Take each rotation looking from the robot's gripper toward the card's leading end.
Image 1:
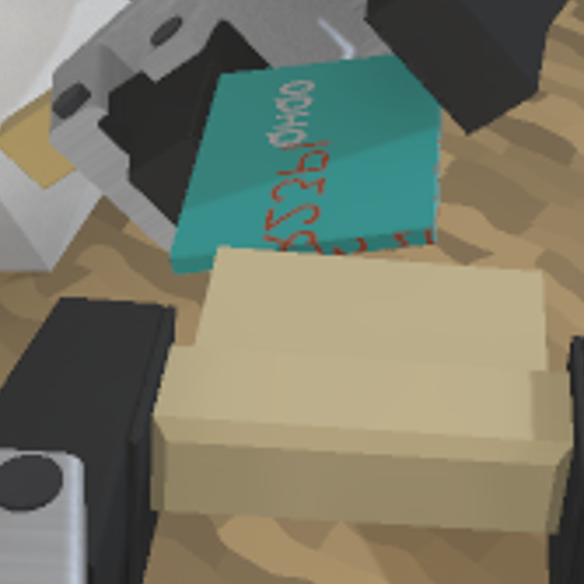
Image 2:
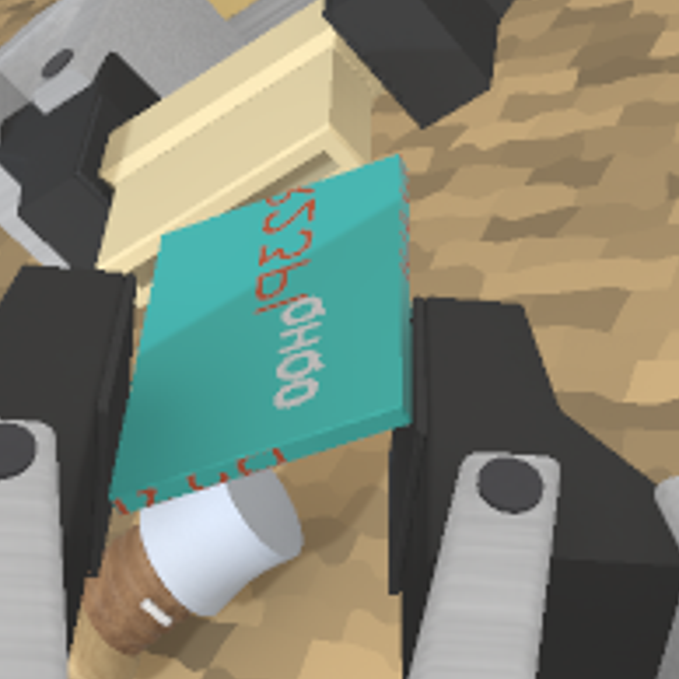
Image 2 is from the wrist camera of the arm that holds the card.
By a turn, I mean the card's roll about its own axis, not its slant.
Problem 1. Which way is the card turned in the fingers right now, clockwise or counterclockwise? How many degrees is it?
29° counterclockwise
